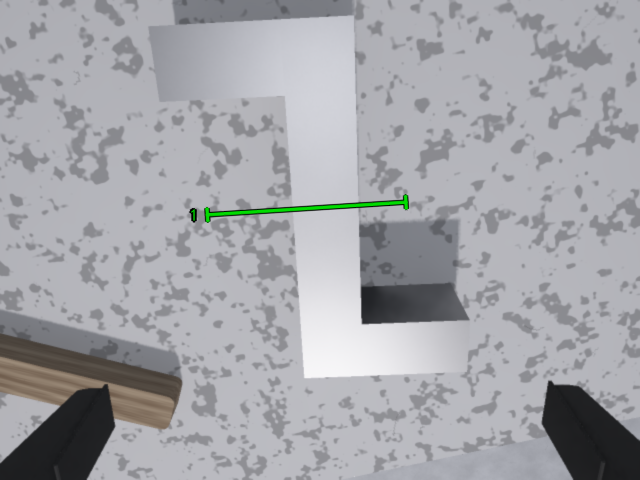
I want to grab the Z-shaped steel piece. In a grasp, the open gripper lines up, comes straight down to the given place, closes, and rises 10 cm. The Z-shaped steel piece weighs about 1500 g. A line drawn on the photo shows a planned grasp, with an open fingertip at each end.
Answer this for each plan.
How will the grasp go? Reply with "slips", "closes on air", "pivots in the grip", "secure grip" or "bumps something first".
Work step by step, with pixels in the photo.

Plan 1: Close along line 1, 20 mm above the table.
Open fingertips: (207, 214) and (405, 202)
Way in: clear.
The fingers overlap it by 14 mm from their tips.
Width at the pads: 24 mm
Once gripped, the pads press on it head-on.
Weight: about 1500 g
Center of mass: (325, 205), 1 mm horizontally from the middle of where it's gripped
The pads can hold that.
Answer: secure grip
